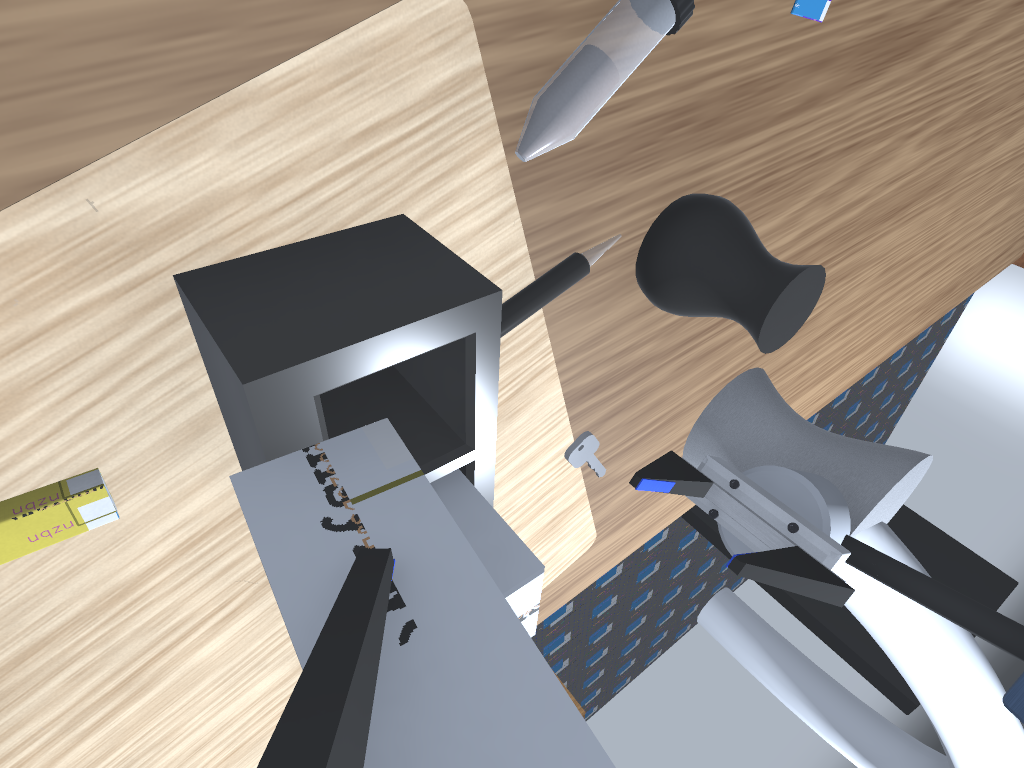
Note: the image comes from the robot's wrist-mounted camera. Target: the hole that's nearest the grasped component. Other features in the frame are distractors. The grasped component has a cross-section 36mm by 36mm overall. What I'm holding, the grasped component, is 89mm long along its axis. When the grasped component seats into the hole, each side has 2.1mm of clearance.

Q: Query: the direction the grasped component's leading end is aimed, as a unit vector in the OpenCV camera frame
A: [-0.53, -0.60, 0.60]

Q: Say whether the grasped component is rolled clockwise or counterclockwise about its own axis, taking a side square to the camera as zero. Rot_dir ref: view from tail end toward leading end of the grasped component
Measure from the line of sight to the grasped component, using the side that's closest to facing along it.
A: Clockwise

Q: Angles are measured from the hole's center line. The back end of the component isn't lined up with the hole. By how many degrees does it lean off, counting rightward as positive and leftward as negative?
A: -5°

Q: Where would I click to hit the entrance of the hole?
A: [406, 427]

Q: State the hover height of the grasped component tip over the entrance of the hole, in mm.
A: 4.3 mm

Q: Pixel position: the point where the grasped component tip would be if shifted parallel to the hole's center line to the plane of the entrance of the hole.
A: [314, 480]

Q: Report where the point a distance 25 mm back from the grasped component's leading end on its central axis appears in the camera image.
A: [362, 571]

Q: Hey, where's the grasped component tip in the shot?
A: [322, 492]

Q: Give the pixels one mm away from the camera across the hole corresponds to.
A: 2.4
